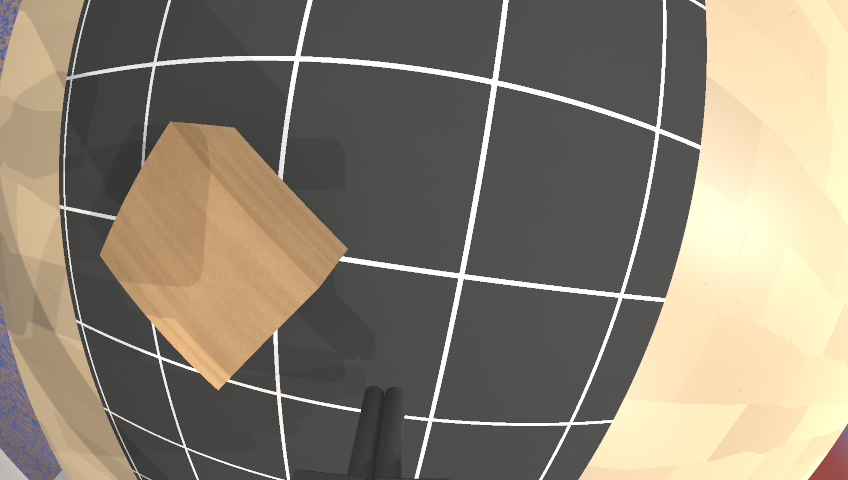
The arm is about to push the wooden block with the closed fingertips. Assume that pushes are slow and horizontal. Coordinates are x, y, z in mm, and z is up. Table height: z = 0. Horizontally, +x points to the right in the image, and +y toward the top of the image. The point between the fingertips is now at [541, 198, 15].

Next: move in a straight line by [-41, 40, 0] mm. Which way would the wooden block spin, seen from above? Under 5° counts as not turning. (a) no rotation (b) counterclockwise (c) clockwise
a

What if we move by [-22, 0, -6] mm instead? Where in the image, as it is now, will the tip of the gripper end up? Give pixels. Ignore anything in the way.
[323, 385]

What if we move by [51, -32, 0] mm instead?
[528, 457]

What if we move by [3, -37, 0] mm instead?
[400, 471]
